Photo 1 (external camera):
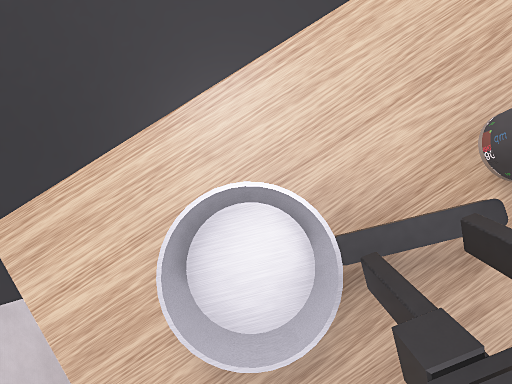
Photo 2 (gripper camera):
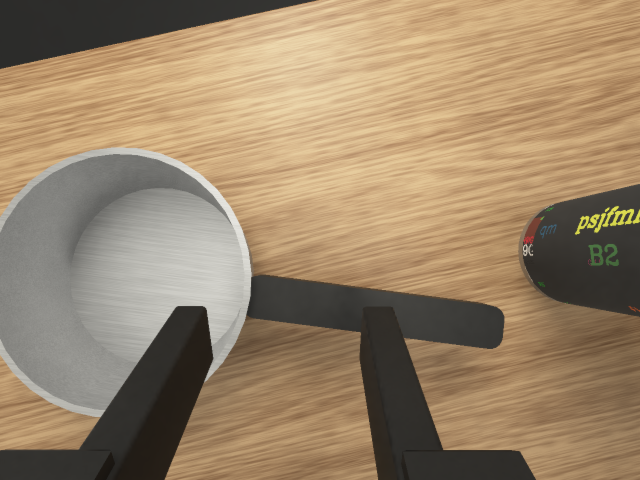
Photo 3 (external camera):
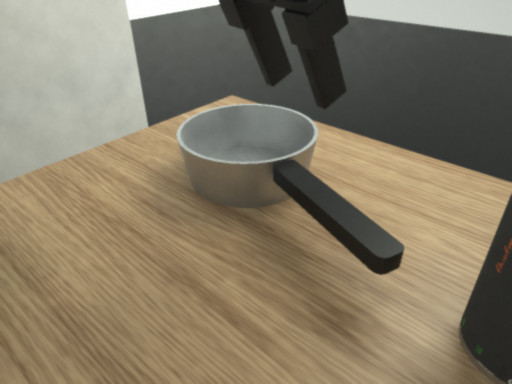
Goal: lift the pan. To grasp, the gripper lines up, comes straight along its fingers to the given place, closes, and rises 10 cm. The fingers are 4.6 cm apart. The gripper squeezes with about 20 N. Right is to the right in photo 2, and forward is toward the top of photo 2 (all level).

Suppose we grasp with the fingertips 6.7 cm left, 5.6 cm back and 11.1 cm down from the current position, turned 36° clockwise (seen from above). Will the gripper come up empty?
Yes.
